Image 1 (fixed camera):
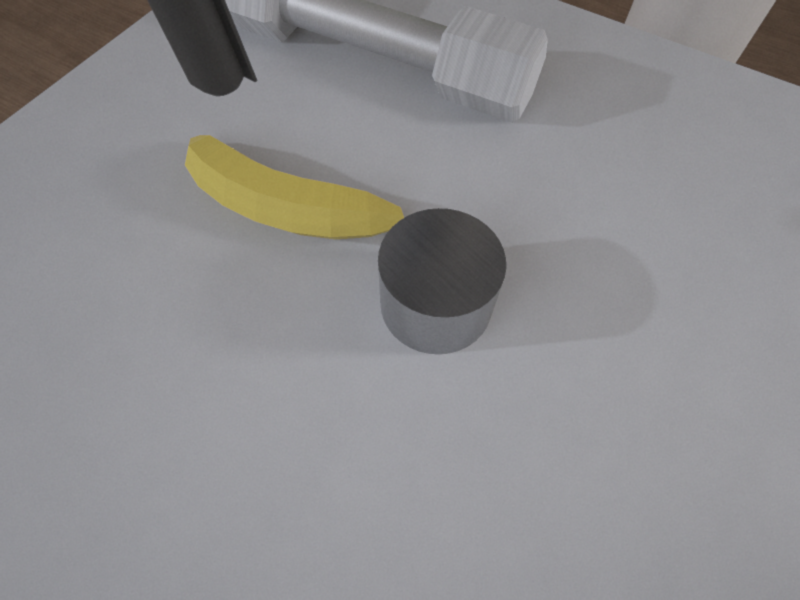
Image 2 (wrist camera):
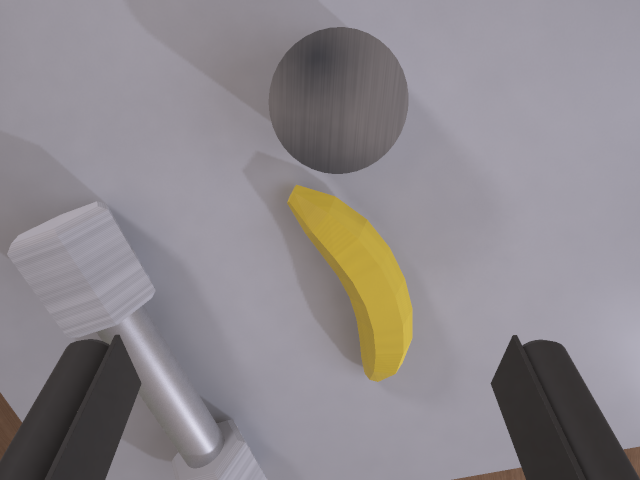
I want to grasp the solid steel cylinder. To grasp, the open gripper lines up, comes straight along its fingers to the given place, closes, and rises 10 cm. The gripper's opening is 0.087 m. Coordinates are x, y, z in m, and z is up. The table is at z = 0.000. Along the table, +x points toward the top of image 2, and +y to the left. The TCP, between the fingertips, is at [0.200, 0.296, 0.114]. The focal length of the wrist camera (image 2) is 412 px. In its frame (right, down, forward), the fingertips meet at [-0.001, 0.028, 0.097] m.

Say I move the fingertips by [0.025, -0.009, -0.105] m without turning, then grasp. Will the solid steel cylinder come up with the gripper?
No.

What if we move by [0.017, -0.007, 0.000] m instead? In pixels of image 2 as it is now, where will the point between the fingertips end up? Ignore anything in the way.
[347, 295]

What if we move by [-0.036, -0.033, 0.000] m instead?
[439, 466]
